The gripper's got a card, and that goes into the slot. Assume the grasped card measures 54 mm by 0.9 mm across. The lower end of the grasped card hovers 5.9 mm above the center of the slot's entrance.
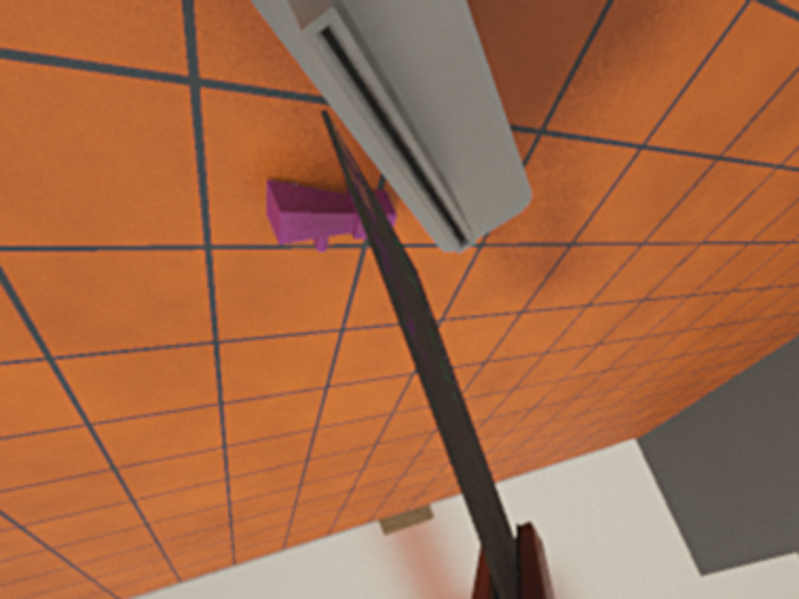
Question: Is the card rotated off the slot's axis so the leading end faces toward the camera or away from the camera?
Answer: toward
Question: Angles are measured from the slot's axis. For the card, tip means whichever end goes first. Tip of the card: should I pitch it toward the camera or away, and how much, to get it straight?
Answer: Away, 10°
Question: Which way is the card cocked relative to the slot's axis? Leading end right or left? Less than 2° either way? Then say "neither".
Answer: right
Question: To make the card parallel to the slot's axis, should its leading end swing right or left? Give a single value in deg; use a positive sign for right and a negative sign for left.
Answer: -4
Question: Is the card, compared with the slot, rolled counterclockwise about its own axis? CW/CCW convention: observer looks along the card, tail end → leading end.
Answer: no
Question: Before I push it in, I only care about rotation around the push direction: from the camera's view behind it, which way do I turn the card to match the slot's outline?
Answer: Counterclockwise
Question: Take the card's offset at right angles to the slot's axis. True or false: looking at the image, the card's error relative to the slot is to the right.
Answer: False
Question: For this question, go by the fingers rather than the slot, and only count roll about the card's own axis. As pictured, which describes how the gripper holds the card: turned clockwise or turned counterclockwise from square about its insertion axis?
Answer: It's held turned clockwise from square.
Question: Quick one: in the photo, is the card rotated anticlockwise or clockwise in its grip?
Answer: It's rotated clockwise in its grip.
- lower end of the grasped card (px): (382, 213)
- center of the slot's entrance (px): (414, 168)
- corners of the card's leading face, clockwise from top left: (323, 117), (330, 115), (416, 267), (412, 268)
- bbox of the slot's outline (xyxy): [325, 35, 466, 243]
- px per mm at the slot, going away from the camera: 4.3
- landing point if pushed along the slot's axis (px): (370, 186)
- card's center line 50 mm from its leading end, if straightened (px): (489, 455)
